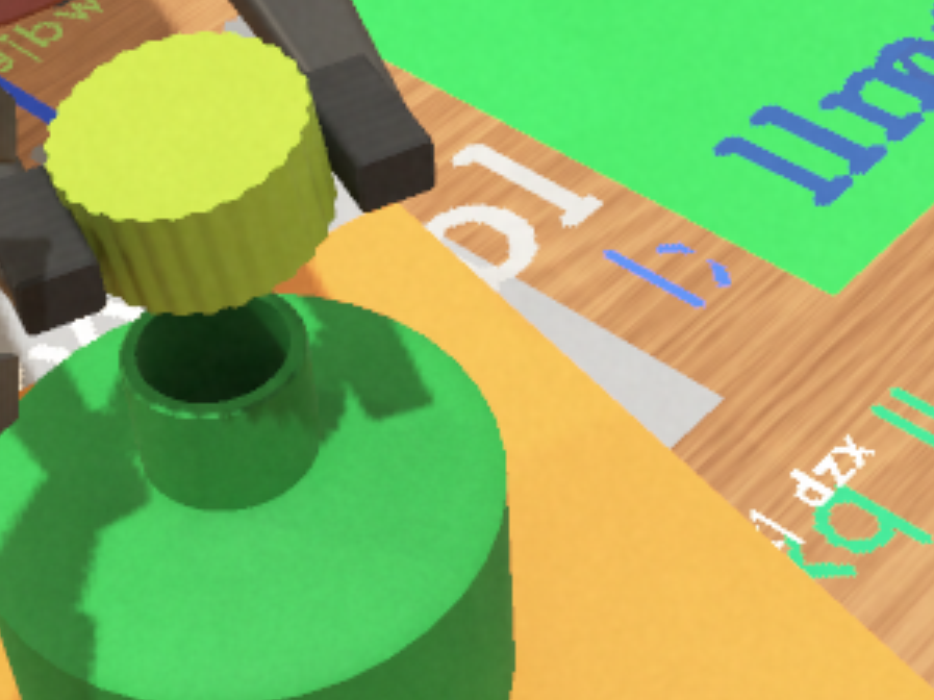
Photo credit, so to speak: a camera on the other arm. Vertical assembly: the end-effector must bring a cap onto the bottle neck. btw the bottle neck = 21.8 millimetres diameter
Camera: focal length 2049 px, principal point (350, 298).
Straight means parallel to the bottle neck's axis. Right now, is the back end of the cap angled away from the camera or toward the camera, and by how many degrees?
Toward the camera, 2.4 degrees
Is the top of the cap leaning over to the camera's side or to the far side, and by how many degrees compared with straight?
To the camera's side, 2.4 degrees.
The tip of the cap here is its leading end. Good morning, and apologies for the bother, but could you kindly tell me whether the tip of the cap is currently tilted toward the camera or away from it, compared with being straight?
Away
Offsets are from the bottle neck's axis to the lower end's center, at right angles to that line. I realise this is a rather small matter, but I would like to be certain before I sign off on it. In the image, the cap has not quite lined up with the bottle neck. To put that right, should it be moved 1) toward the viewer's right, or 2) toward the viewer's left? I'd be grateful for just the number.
2
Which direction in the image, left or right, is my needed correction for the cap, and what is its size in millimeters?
Left, 2.1 mm
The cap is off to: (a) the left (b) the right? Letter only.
b
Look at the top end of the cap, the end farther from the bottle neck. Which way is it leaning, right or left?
Left
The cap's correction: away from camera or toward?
Away from the camera.
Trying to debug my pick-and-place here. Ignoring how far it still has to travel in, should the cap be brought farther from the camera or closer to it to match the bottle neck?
Farther
